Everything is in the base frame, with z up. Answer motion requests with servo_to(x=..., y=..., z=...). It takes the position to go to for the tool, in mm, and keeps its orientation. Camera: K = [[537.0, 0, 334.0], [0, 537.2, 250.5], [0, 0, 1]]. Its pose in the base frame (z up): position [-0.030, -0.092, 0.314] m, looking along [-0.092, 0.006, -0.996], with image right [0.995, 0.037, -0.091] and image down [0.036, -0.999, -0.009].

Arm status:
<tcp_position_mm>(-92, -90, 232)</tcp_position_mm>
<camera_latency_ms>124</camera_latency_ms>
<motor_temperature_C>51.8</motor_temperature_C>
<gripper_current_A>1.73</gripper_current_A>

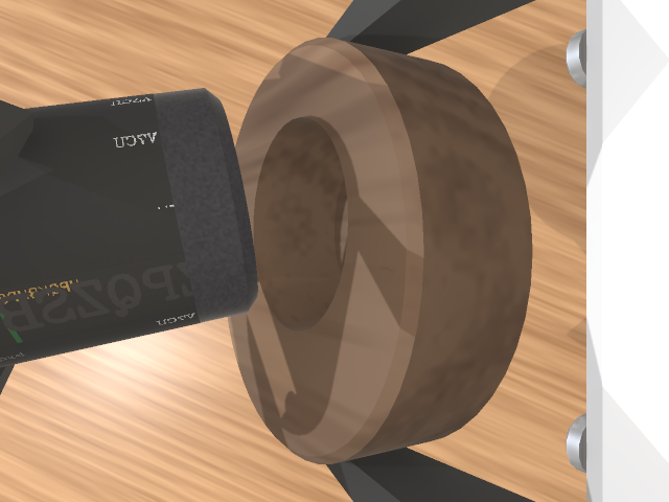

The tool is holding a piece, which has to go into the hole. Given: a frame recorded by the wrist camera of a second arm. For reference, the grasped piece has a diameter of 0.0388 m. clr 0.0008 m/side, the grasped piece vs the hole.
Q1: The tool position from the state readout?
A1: (-92, -90, 232)

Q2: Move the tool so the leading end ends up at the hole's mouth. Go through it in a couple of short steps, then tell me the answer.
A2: Now at (-92, -90, 232)
Move by (9, -3, -9)
x: -92 + 9 = -83
y: -90 - 3 = -93
z: 232 - 9 = 223
Answer: servo_to(x=-83, y=-93, z=223)
